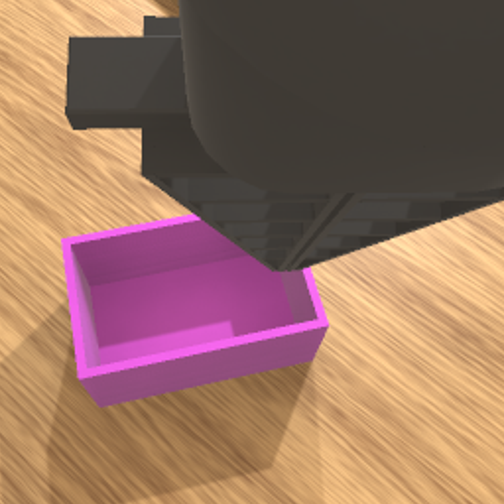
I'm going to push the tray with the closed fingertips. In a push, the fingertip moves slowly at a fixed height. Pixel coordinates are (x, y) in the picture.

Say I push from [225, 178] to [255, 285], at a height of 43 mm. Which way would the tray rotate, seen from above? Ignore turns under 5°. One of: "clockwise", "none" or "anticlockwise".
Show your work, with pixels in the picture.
In the picture, it goes mostly down.
The center of mass is at [193, 306]. Projected to the push's height, it's at [191, 288].
The push's line passes right of the center of mass.
Pushing down, right of the center of mass, turns it clockwise.
Answer: clockwise
